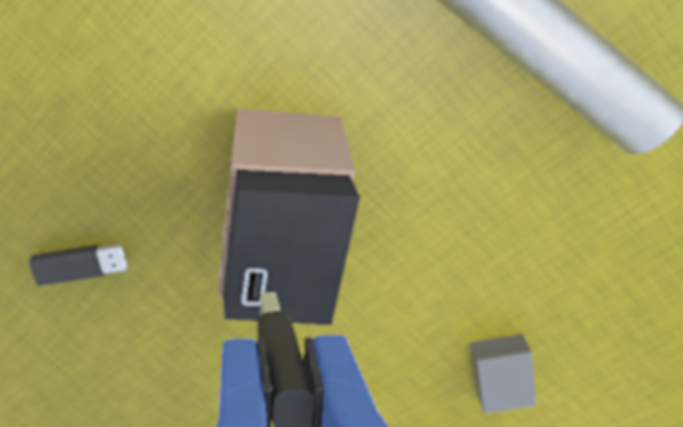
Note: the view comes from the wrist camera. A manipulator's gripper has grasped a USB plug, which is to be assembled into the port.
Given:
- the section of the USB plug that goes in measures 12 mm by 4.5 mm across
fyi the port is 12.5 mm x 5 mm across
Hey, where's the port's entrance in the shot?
[254, 287]
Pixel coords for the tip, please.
[267, 309]
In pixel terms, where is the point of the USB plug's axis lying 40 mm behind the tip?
[289, 397]
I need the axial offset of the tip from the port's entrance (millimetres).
36 mm
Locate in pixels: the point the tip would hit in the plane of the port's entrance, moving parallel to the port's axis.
[258, 250]
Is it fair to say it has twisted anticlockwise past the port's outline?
Yes
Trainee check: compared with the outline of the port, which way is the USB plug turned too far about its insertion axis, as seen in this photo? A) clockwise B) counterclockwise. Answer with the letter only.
B
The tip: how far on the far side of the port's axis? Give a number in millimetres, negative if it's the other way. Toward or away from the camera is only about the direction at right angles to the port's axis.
-14
